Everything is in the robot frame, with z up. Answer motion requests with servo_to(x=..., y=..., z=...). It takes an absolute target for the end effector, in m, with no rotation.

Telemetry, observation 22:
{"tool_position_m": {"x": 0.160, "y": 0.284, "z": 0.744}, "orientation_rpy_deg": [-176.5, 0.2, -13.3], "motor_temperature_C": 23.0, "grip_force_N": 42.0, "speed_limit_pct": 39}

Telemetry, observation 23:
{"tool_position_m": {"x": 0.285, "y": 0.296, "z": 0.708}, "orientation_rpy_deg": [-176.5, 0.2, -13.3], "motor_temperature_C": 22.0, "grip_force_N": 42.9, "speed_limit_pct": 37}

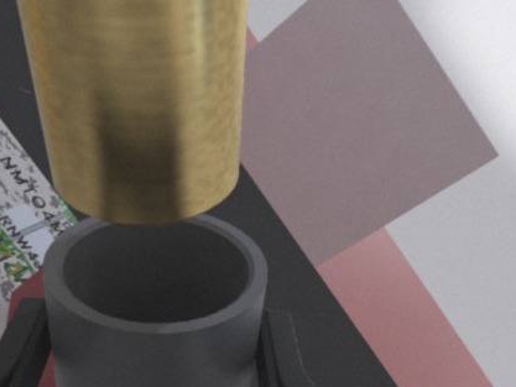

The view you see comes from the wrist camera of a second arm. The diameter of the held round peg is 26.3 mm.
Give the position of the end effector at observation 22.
{"x": 0.160, "y": 0.284, "z": 0.744}

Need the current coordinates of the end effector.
{"x": 0.285, "y": 0.296, "z": 0.708}
